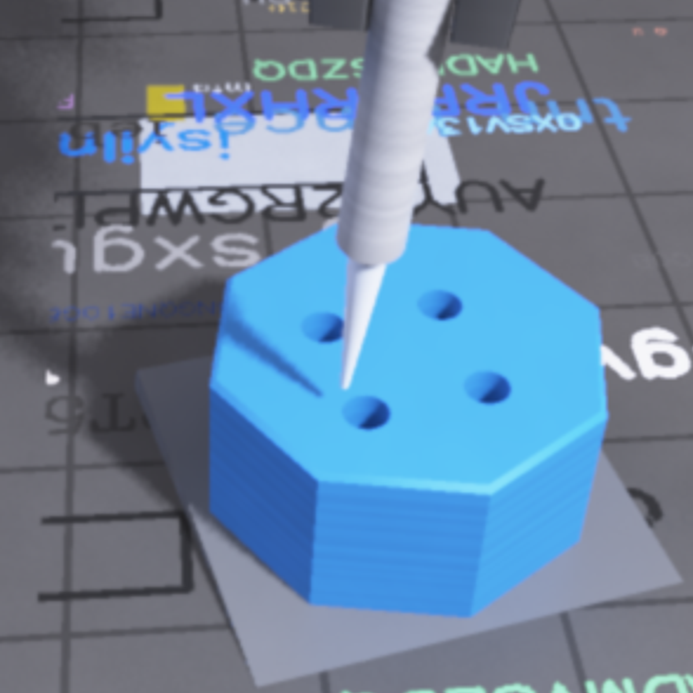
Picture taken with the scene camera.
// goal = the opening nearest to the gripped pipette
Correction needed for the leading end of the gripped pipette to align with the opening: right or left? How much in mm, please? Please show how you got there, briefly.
Tip at [344, 385], opening at [366, 412]
Gap along the axis ≈ 5.2 mm
Pushed straight in, it lands at [342, 411]
Its miss has a component of 24.1 px left
Scale that way ≈ 6.87 px/mm
Offset = 24.1 / 6.87 = 3.5 mm
Answer: Right, 3.5 mm
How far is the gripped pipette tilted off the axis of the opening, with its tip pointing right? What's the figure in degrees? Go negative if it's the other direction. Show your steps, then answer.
Tip at [344, 385]
50 mm back along its center line: [393, 109]
If it were straight, that would be at [367, 96]
The difference has a component of 27.4 px right
At about 8.1 px/mm, that's 27.4 / 8.1 = 3.4 mm
Its tail end leans asin(3.4 / 50) = 4° that way, so its tip points left
Answer: -4
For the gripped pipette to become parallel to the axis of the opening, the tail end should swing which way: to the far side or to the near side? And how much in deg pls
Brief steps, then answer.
If it were straight, the gripped pipette would be seen about 46° from end-on
It's seen about 44° from end-on
Its tail end leans 46 - 44 = 2° to the near side, so its tip points to the far side
Answer: Far side, 2°
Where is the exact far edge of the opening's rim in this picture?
[367, 395]
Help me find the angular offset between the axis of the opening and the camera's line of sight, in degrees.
45°
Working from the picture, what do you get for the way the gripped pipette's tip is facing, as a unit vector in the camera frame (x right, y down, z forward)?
[-0.11, 0.69, 0.72]
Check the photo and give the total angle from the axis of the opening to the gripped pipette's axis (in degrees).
5°
